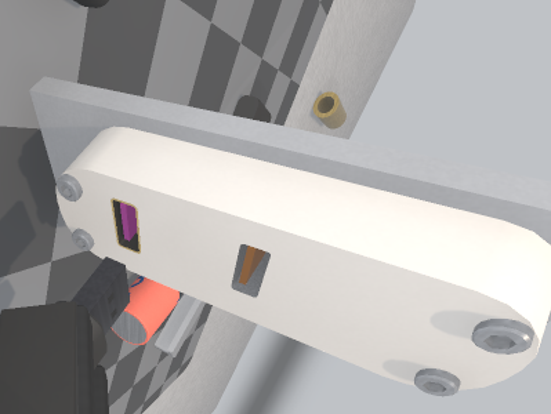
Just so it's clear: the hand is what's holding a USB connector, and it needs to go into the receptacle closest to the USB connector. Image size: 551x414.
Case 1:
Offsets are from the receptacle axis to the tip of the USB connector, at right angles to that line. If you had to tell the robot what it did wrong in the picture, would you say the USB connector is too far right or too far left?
I'd say it's too far right.
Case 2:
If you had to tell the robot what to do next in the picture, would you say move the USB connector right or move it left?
I'd say move it left.
